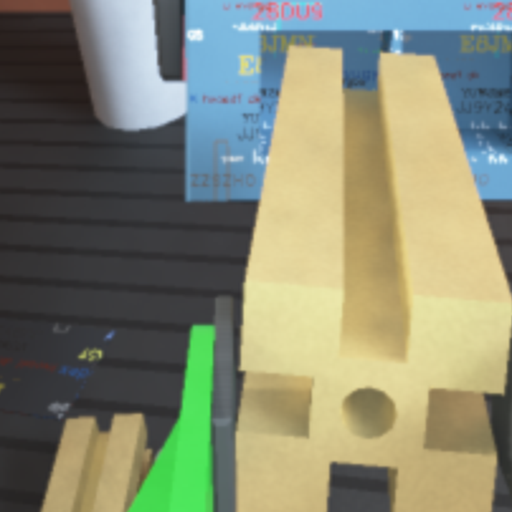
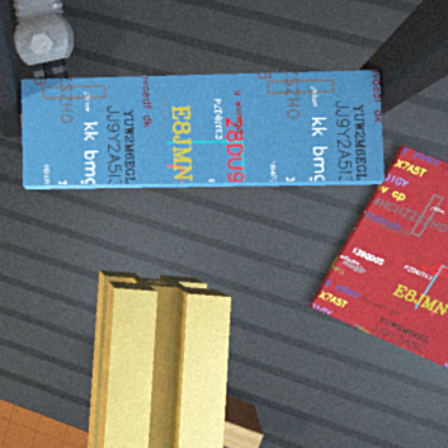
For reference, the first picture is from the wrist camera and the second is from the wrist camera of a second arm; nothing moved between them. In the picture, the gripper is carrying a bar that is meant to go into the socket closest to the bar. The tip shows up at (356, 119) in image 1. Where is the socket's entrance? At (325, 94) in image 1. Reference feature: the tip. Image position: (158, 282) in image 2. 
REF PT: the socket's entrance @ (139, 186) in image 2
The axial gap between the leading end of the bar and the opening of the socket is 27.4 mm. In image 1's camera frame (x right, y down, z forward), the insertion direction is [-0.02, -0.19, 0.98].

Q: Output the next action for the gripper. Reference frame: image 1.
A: Tilt the bar's back end 5° right, pivoting on its tip. Turn it 3° counterclockwise, as seen from its back end. Shift the bar 4.9 mm left and 1.4 mm to the far side. Then push it straight in.
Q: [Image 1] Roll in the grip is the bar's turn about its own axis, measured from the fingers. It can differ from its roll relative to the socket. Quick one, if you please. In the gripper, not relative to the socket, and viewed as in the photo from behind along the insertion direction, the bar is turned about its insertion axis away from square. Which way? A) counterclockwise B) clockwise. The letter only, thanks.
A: B
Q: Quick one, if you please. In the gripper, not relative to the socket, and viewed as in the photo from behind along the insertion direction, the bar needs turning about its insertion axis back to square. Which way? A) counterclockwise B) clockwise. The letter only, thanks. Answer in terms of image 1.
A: A
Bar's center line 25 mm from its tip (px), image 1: (357, 160)
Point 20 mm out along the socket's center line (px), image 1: (332, 121)
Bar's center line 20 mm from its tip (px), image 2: (154, 353)
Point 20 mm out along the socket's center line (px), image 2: (141, 255)
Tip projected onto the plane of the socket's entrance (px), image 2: (156, 186)
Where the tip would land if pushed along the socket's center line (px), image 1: (343, 82)
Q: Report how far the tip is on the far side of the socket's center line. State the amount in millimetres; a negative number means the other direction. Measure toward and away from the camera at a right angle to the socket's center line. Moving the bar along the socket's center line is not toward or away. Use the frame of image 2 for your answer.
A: -2.1
